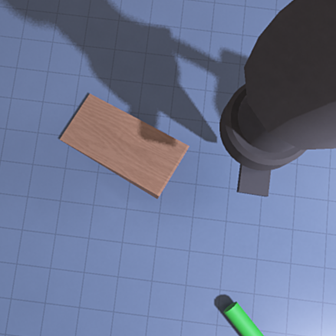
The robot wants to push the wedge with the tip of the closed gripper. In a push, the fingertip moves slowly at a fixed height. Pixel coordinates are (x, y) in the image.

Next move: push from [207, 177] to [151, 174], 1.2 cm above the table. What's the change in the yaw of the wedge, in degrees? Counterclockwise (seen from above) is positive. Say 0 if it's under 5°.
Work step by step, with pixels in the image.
In the image, it goes mostly left.
The center of mass is at [135, 151].
The push's line passes below the center of mass.
Pushing left, below the center of mass, turns it clockwise.
Answer: -12
